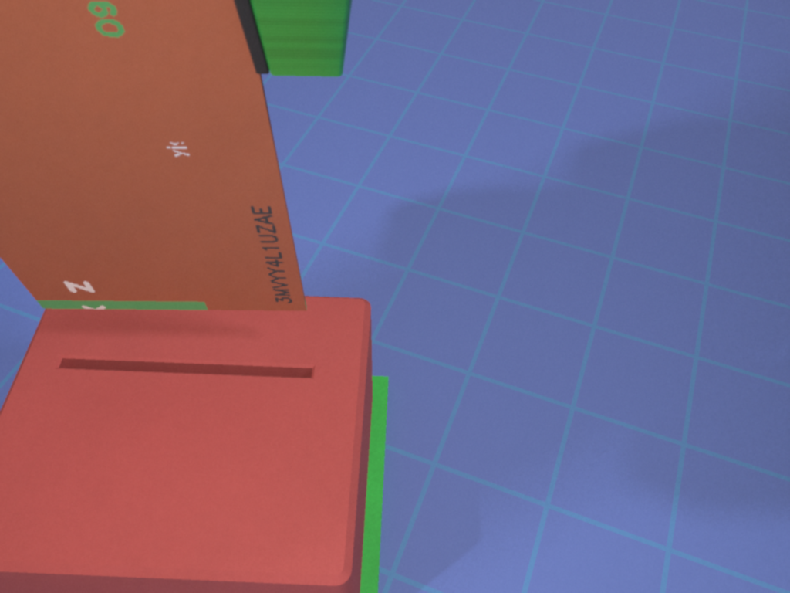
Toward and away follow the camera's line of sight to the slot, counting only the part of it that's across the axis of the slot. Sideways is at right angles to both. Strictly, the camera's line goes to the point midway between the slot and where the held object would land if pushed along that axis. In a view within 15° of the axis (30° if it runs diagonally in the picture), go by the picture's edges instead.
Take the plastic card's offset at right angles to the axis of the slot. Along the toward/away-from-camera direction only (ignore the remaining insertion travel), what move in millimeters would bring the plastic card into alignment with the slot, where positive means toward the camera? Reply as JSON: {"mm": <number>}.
{"mm": 3}

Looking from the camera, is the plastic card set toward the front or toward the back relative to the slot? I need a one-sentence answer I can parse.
It is set toward the back.

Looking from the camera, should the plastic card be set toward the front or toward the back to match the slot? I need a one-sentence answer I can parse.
It should be set toward the front.

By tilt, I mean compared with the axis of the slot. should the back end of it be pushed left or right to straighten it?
right

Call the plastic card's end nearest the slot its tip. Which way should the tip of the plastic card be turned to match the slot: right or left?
Left

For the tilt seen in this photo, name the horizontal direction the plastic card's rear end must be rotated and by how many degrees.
Right, 4°

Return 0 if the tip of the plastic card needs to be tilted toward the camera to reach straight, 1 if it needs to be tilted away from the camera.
0

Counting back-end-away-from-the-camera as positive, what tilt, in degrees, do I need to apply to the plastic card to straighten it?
7 degrees

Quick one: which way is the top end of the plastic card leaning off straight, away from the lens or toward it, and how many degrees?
Toward the lens, 7°

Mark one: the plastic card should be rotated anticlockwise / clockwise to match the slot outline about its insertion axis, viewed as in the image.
clockwise

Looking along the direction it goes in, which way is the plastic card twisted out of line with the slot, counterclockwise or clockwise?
It's twisted 2° counterclockwise out of line.

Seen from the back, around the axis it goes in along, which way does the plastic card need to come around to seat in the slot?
Clockwise

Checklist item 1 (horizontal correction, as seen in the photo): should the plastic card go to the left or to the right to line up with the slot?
Left
